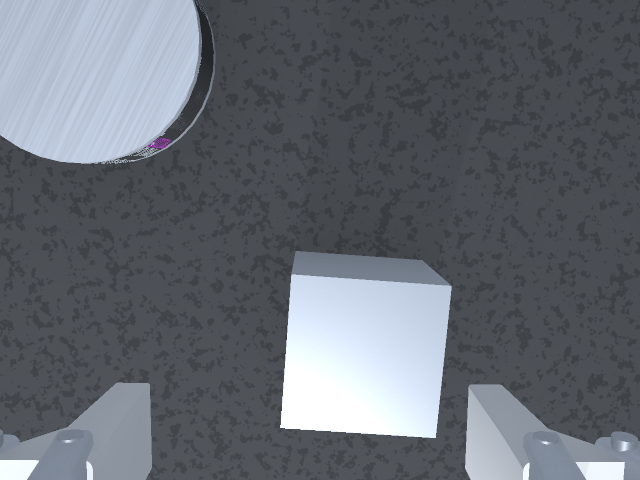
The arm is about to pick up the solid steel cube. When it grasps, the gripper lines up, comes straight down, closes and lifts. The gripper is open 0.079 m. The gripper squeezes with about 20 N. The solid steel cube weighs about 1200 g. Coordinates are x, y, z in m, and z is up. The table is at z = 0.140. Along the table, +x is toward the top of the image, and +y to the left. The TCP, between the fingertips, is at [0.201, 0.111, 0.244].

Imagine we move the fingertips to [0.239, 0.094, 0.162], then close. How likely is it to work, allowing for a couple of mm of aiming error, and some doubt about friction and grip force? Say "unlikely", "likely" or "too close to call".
too close to call

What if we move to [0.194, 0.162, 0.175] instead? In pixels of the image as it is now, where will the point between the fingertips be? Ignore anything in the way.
[172, 362]

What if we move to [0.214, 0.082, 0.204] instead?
[401, 330]

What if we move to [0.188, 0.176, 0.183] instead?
[125, 386]

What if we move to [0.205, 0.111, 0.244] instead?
[309, 412]

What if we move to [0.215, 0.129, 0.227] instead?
[242, 350]

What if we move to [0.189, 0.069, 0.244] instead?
[477, 468]

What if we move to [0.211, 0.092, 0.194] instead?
[367, 329]
